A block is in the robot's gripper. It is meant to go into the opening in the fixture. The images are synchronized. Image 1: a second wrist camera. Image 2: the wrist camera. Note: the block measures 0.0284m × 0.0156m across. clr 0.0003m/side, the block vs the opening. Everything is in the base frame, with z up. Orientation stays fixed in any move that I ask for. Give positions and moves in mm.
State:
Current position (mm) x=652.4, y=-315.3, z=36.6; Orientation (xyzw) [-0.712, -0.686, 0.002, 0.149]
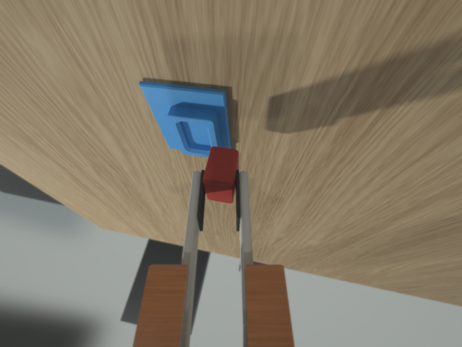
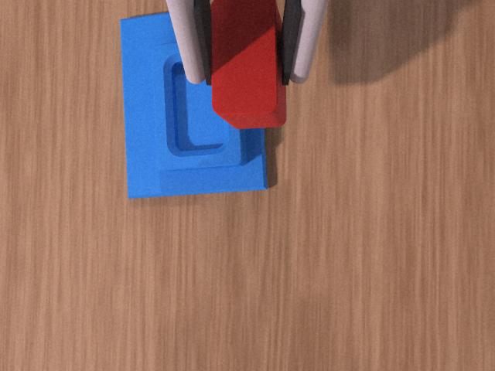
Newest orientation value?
[-0.712, -0.686, 0.002, 0.149]
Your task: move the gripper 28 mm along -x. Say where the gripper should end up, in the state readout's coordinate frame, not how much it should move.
x=624.4, y=-315.3, z=36.6
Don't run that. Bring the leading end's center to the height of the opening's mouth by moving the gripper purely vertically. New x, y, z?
x=652.4, y=-315.3, z=23.1
